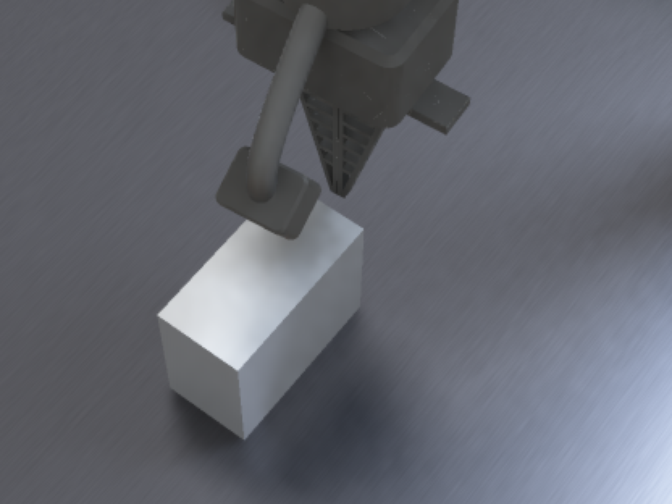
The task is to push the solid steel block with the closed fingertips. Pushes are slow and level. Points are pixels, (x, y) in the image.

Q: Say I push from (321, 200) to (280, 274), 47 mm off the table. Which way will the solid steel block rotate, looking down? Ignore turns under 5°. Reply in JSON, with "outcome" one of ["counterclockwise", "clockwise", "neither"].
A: {"outcome": "neither"}
